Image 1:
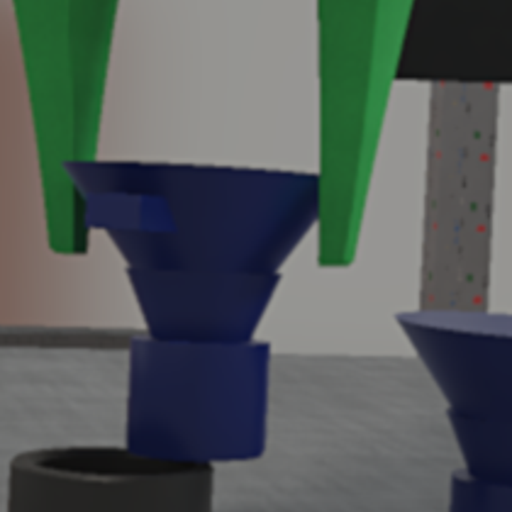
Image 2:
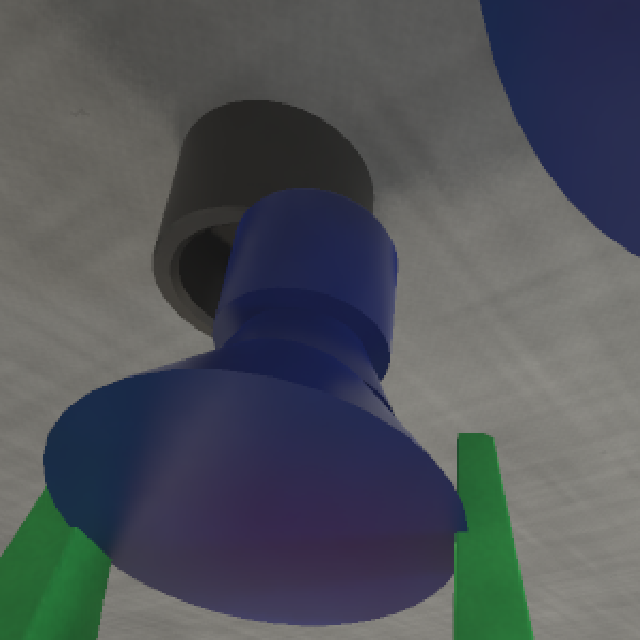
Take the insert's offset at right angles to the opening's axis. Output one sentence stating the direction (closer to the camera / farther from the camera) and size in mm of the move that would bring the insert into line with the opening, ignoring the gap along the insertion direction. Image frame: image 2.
Move it 11.3 mm farther from the camera.
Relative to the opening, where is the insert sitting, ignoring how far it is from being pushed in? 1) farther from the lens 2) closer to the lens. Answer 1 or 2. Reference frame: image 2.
2
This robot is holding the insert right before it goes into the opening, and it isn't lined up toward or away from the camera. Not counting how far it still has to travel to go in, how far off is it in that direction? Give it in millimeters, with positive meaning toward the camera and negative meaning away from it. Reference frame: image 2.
+11.3 mm
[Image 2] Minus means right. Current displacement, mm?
-6.8 mm
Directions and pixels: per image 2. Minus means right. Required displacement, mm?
6.8 mm
